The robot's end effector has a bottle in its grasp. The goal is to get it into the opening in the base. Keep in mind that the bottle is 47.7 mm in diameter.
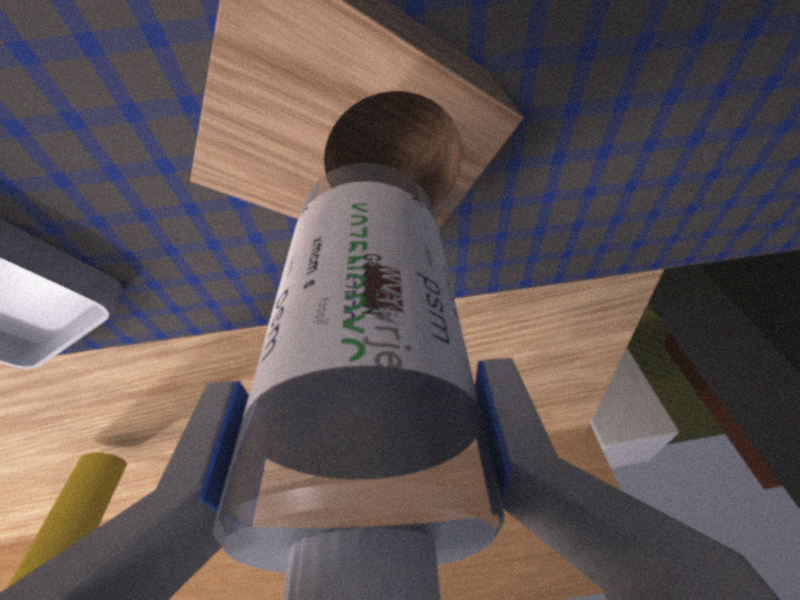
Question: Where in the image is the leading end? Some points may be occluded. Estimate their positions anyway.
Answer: (368, 225)
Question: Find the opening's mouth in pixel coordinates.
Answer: (394, 166)
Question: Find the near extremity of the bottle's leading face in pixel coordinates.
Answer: (358, 166)
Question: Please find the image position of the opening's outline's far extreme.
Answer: (400, 221)
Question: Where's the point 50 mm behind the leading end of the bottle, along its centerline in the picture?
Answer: (367, 329)
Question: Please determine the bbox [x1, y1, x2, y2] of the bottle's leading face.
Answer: [306, 166, 428, 271]
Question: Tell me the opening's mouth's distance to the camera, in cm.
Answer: 13.8 cm
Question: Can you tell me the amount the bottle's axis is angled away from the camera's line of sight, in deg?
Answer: 32°
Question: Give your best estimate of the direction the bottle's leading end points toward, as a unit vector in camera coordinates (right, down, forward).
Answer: [-0.05, -0.69, 0.72]
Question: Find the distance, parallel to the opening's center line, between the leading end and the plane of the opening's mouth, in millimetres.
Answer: 12.8 mm
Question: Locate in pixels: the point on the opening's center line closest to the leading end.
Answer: (398, 186)
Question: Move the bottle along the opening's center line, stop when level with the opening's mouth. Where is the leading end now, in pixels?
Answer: (366, 204)
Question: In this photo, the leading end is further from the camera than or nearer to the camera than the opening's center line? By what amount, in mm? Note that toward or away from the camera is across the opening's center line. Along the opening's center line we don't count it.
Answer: further, 14.2 mm
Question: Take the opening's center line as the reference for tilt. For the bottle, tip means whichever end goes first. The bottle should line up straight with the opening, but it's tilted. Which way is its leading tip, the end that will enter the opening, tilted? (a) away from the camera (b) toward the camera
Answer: a
